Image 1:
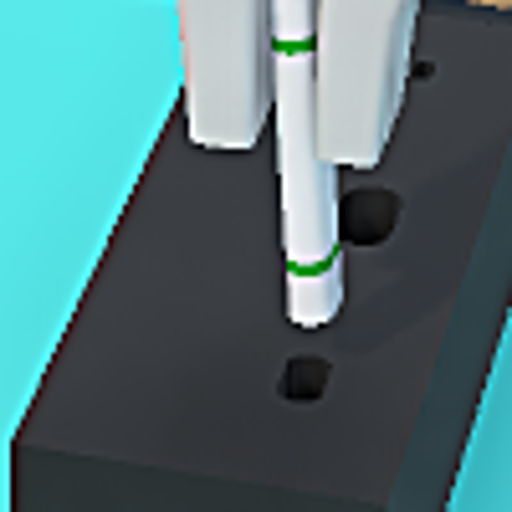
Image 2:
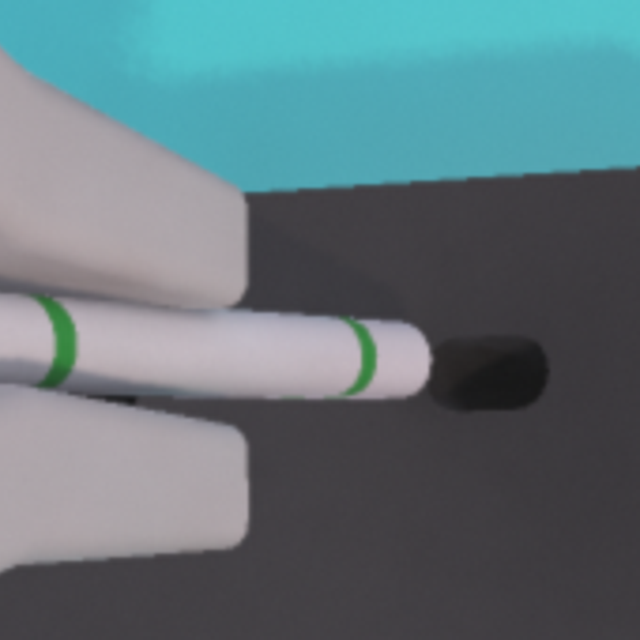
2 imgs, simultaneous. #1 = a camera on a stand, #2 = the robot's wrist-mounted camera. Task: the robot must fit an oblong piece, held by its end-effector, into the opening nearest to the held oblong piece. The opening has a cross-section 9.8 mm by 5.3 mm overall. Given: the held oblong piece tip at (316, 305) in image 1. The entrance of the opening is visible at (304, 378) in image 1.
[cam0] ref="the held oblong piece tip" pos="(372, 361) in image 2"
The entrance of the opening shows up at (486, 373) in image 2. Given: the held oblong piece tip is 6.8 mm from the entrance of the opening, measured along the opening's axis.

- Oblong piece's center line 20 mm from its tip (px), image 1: (306, 149)
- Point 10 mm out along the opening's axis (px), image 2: (418, 353)
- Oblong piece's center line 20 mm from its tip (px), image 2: (178, 352)
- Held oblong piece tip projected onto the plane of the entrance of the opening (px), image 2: (420, 374)
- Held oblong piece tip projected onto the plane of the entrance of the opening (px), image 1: (315, 353)
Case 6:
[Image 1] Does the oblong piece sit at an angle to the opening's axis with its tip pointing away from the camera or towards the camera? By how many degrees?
7 degrees towards
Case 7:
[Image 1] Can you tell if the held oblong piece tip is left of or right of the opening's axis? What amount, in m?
0.001 m right
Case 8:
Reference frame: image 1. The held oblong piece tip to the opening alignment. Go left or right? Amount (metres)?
0.001 m left
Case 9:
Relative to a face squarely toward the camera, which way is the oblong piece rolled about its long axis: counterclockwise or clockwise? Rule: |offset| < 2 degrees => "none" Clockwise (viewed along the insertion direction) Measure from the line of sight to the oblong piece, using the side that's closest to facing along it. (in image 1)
Clockwise
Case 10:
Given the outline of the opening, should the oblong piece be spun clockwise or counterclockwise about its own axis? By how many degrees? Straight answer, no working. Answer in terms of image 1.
0 degrees
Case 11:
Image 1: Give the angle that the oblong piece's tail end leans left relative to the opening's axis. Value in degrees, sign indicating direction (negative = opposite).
5
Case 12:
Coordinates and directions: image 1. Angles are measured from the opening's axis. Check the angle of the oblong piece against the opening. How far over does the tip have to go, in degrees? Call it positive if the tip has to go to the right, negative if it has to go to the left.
-5°
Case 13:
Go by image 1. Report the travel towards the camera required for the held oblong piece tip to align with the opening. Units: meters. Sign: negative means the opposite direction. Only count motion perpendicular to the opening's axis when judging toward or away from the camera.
0.005
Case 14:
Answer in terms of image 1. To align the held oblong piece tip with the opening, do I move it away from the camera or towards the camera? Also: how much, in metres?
0.005 m towards
